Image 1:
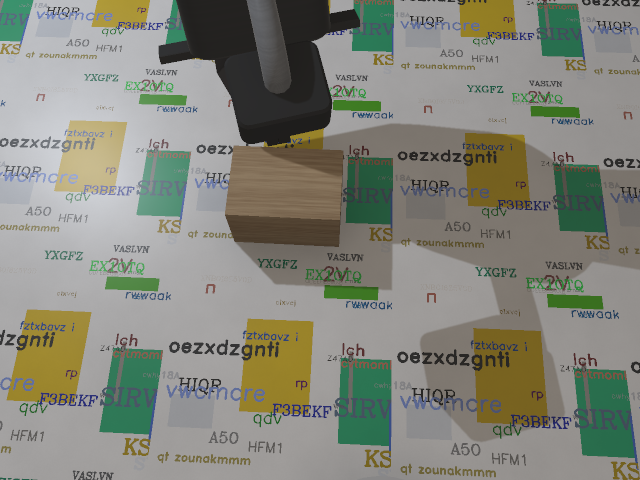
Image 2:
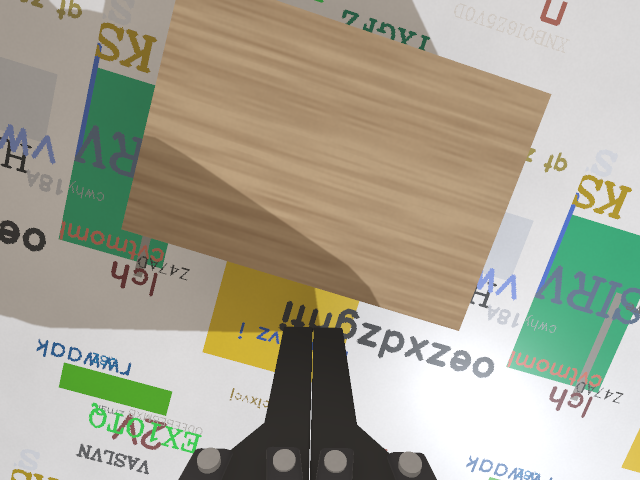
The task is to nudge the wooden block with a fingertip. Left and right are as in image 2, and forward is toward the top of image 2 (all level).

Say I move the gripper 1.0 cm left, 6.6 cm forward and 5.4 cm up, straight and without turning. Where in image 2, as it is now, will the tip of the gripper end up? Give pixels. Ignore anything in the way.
(240, 79)

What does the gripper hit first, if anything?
The wooden block
